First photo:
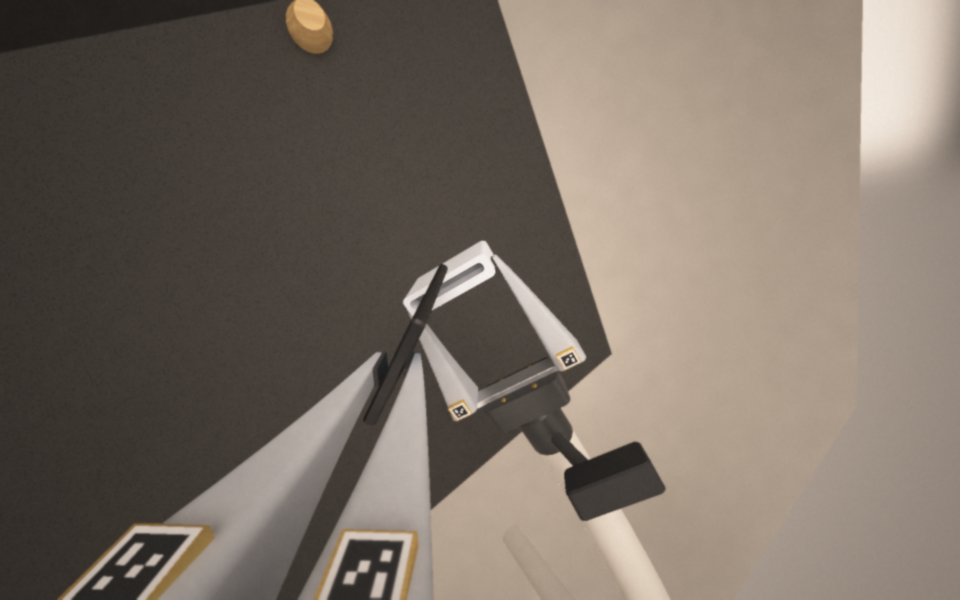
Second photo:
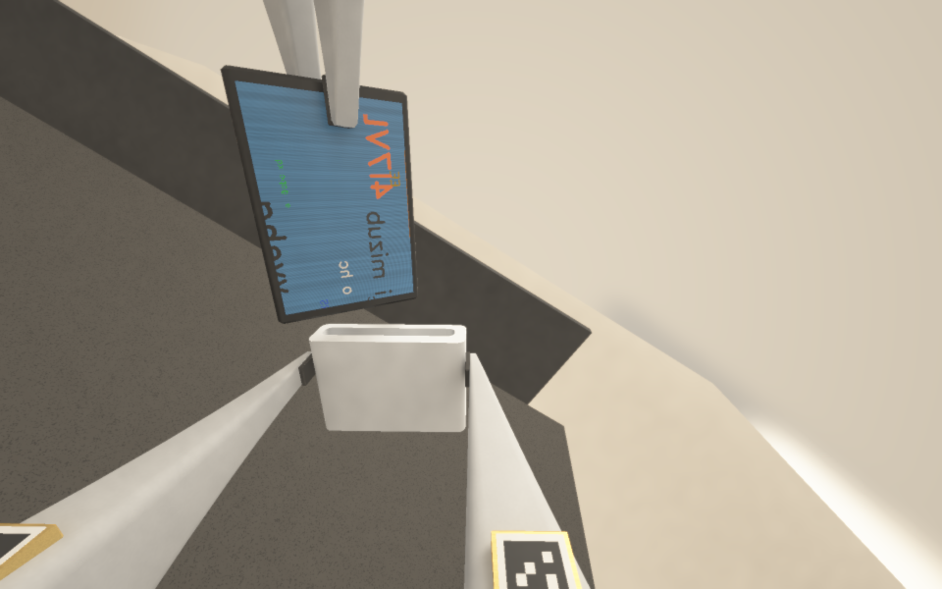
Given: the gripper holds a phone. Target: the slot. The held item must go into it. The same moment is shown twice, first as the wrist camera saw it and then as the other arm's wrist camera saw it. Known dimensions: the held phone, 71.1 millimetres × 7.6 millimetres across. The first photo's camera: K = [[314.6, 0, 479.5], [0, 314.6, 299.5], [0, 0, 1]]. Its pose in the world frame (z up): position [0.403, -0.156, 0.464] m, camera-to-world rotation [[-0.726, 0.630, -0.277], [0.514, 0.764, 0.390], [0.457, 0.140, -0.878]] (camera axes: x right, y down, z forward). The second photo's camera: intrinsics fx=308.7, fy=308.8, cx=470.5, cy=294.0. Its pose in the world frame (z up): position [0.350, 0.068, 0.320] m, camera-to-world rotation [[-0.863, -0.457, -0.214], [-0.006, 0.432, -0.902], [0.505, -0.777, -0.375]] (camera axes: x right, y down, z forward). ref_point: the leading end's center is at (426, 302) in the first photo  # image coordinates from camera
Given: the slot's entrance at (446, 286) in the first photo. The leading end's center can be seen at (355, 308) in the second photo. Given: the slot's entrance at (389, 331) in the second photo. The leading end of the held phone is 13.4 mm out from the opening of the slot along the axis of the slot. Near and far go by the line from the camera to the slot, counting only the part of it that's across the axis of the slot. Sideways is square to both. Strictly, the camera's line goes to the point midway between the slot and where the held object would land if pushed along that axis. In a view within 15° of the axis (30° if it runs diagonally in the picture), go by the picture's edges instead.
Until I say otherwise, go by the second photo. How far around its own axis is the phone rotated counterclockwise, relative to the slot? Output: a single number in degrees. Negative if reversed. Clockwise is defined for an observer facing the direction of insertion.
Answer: 32

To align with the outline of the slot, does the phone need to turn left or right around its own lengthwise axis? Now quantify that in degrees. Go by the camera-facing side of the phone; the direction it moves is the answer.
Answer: 32 deg left

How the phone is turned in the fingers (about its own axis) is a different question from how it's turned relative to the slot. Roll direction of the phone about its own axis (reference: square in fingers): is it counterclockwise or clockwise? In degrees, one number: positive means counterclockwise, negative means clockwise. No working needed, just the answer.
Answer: -26

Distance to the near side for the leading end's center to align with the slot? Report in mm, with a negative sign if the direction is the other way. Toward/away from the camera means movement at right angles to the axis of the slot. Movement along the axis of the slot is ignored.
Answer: 6.0

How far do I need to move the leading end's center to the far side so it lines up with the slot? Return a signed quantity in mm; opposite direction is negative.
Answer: -6.0
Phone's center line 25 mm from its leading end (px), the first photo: (420, 314)
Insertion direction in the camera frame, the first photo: [0.01, -0.36, 0.93]
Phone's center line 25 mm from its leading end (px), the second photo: (349, 263)
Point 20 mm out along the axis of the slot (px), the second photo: (386, 297)
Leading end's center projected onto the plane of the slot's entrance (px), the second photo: (358, 331)
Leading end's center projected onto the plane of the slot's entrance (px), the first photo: (429, 296)

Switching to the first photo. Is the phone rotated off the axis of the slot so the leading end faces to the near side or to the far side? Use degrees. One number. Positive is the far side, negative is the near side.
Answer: 0
